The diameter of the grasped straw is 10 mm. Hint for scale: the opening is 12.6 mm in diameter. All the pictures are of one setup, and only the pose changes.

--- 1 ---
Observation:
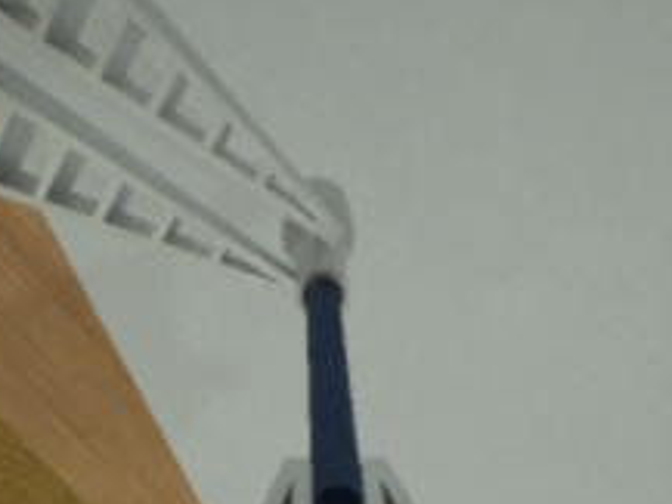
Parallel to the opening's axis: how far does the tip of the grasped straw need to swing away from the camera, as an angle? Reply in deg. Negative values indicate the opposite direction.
0.0

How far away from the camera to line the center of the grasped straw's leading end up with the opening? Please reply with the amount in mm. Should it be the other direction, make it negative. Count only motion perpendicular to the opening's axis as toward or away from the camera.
0.0

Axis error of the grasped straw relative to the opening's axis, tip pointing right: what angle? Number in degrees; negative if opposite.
0.0

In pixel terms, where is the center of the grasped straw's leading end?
(323, 302)

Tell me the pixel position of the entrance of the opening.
(322, 296)

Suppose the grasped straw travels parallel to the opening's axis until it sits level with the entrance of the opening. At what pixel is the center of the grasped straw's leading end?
(322, 296)

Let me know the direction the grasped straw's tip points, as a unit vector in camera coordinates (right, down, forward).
[-0.03, -0.52, 0.86]

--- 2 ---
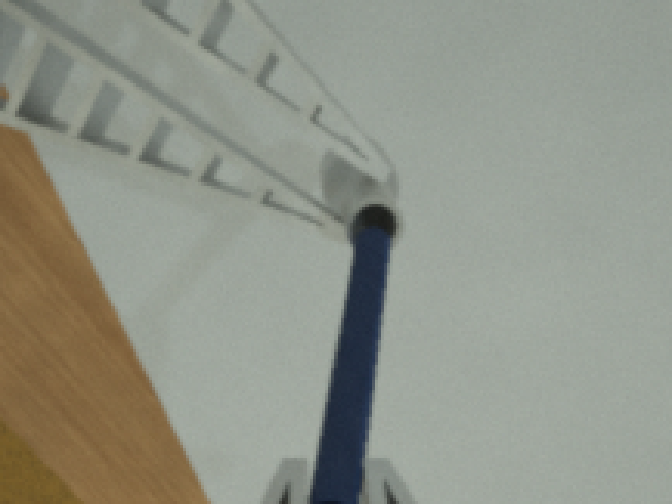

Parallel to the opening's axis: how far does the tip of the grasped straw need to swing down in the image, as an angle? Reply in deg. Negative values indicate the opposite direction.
15.8

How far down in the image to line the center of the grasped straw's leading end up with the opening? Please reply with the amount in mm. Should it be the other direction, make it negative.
-4.2

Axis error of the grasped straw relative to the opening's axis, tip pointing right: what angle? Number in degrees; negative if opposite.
8.3

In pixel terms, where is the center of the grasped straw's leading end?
(373, 244)

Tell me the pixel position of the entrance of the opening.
(374, 227)

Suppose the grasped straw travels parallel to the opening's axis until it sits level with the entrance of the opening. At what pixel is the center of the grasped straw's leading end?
(372, 242)

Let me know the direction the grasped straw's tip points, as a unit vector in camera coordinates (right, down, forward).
[0.12, -0.68, 0.73]

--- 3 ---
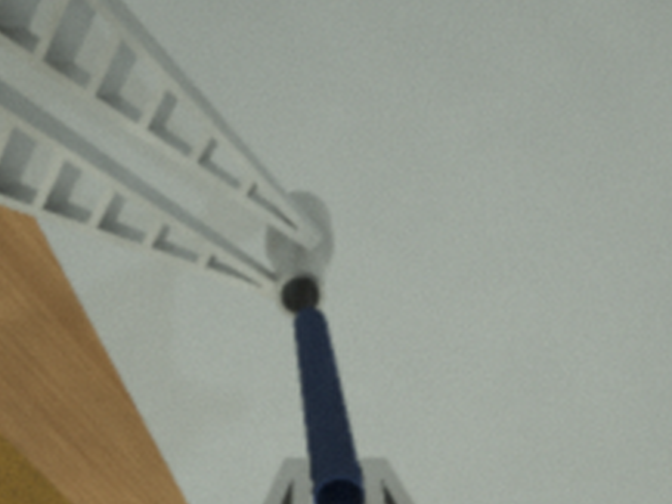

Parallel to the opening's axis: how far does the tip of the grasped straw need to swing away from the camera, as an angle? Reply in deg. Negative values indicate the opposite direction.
-2.1

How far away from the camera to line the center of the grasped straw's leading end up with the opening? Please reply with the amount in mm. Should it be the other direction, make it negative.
-0.8

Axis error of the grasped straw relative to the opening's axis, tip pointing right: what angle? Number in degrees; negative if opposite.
-2.3

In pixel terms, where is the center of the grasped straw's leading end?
(310, 323)

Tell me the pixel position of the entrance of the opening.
(300, 296)

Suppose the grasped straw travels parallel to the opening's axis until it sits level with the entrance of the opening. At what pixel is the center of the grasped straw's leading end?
(309, 298)

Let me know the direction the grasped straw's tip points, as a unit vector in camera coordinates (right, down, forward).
[-0.07, -0.45, 0.89]

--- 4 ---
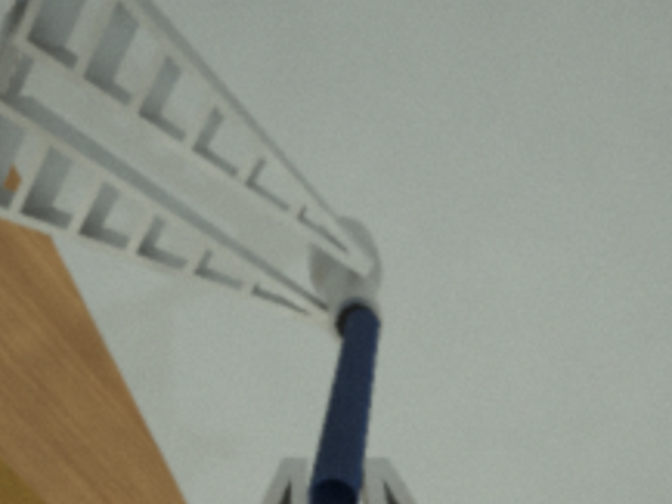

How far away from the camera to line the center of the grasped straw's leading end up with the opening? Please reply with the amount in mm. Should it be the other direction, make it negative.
-0.5

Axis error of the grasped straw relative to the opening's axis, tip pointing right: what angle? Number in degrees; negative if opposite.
7.0

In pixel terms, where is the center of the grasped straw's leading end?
(363, 325)

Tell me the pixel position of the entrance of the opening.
(356, 324)

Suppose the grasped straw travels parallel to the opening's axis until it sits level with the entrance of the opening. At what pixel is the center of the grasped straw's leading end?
(362, 324)

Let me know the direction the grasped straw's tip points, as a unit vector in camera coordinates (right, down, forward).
[0.10, -0.45, 0.89]

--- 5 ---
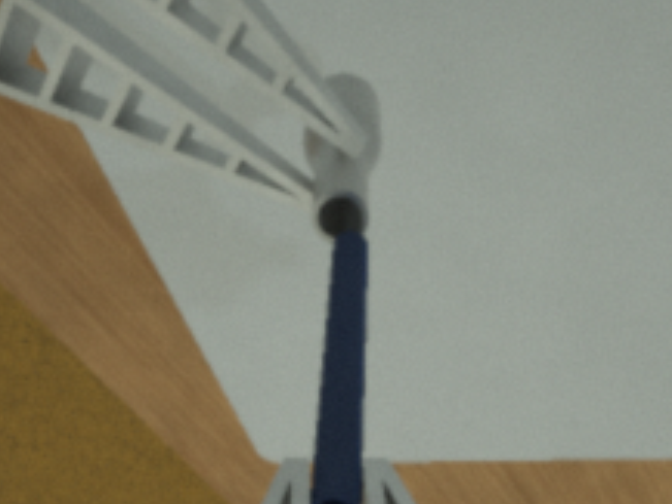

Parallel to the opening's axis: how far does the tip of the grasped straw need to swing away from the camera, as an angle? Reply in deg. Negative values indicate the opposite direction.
2.8

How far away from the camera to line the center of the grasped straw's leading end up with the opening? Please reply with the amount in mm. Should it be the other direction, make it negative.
-6.2

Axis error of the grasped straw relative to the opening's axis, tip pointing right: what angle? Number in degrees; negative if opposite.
1.4

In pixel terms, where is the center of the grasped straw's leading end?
(350, 247)

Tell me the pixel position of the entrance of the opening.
(339, 217)

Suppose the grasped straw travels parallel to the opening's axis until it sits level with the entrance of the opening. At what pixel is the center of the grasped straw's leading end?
(350, 239)

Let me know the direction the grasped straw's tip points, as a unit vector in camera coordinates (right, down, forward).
[0.05, -0.67, 0.74]

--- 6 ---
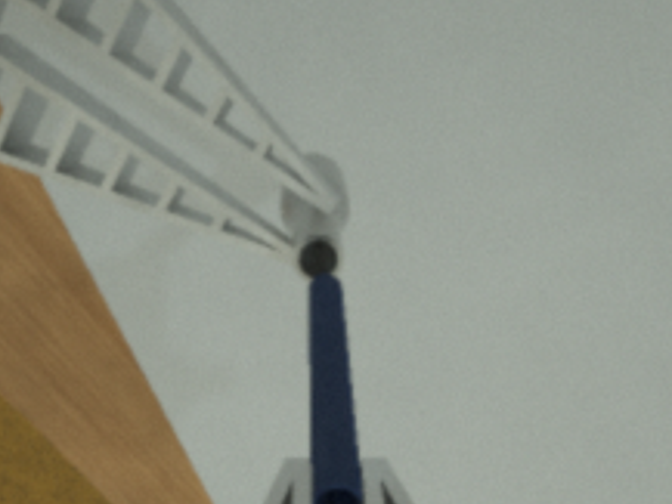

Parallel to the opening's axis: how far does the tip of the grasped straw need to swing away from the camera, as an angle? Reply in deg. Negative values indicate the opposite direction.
2.4

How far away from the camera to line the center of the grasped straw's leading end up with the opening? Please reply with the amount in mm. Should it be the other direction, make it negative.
-0.6

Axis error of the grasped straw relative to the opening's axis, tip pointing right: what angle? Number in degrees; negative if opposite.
0.6

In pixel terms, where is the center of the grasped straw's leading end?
(325, 290)

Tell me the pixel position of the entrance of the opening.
(318, 259)

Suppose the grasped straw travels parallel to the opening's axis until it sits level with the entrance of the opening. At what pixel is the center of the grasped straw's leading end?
(323, 261)

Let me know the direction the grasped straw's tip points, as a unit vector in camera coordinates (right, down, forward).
[-0.02, -0.55, 0.83]
